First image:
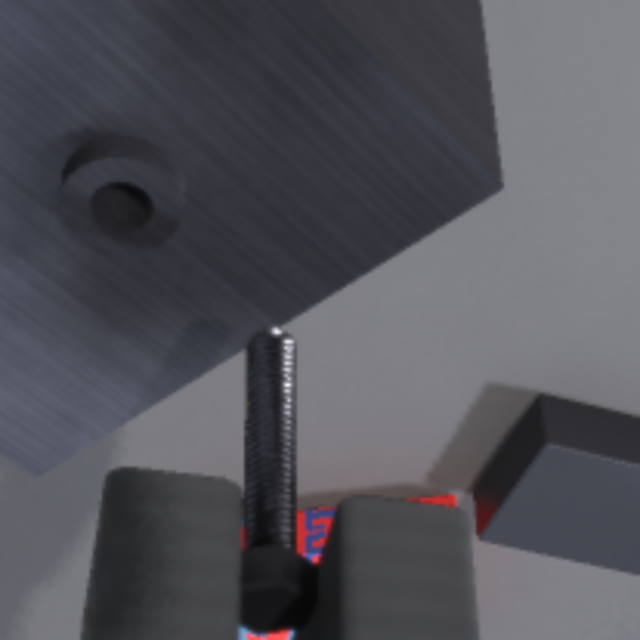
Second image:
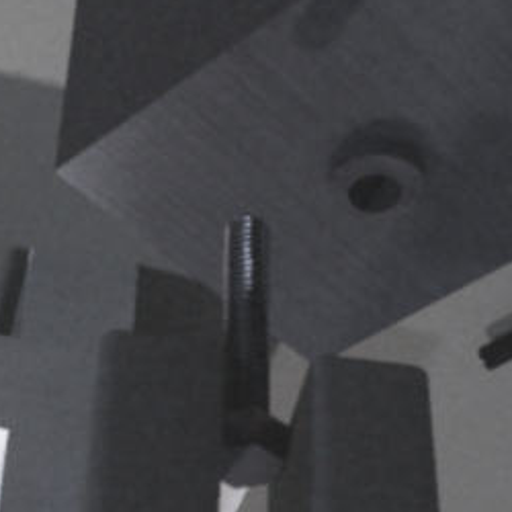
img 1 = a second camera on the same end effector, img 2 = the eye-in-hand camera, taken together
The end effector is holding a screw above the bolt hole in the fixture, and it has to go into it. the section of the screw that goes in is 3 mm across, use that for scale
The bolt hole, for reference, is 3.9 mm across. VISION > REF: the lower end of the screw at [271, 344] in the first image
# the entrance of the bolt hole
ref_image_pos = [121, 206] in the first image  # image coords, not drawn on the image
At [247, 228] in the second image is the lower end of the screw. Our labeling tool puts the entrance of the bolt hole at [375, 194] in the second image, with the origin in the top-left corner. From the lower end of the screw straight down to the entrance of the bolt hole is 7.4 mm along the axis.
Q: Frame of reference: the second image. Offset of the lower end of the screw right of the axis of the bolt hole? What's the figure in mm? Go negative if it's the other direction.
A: -8.7
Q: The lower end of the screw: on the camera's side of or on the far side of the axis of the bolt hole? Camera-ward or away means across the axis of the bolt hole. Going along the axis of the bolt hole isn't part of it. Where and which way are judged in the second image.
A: Camera's side
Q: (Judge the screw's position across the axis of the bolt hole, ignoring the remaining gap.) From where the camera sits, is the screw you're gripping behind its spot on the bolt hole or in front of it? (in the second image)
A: In front
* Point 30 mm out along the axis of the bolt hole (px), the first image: [82, 621]
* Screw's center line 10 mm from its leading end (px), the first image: [270, 475]
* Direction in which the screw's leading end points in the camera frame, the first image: [0.01, -0.79, 0.61]
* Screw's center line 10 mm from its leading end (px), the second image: [246, 346]
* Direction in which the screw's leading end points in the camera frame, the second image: [0.01, -0.79, 0.62]
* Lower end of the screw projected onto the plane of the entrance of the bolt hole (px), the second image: [248, 151]
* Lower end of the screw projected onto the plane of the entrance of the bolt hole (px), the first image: [272, 258]
